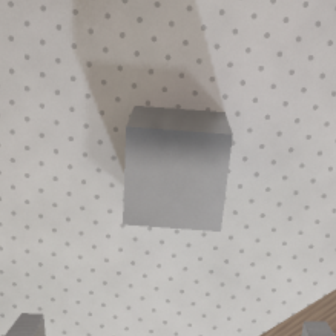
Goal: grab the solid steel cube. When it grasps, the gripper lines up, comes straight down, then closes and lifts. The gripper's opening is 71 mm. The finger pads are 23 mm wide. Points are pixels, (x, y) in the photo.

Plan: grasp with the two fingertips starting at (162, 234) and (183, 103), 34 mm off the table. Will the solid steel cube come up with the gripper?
Yes
